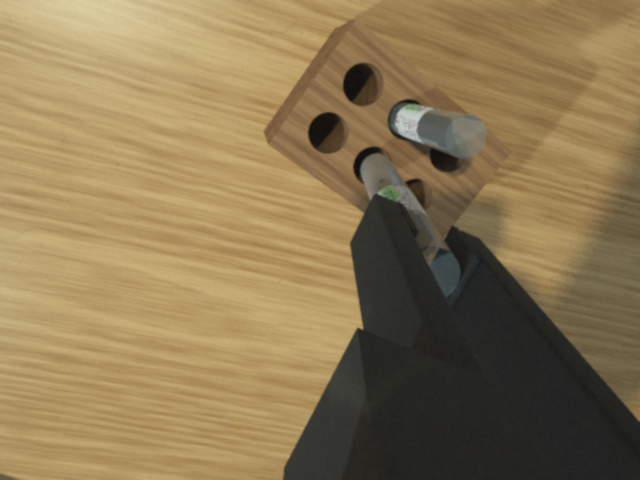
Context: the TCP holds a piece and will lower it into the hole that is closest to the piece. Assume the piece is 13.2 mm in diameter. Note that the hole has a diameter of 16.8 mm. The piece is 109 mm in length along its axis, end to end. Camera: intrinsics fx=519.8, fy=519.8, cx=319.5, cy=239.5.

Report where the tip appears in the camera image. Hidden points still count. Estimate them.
[376, 169]
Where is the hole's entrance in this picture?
[372, 166]
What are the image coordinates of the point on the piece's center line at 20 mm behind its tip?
[382, 180]
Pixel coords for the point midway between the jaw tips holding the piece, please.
[414, 240]
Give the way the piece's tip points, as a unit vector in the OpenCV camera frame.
[0.00, -0.33, 0.94]
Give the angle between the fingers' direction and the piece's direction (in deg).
0
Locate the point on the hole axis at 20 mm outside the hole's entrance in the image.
[385, 175]
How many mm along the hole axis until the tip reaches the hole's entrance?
7.1 mm
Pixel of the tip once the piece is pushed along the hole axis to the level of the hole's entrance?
[372, 166]
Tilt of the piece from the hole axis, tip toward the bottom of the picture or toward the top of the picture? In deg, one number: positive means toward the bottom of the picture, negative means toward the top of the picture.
-2
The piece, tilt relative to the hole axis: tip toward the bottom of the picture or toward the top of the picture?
up
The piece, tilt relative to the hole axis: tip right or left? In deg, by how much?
8° right
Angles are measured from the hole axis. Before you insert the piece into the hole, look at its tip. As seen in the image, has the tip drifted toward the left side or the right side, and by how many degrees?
The right side, 8 degrees
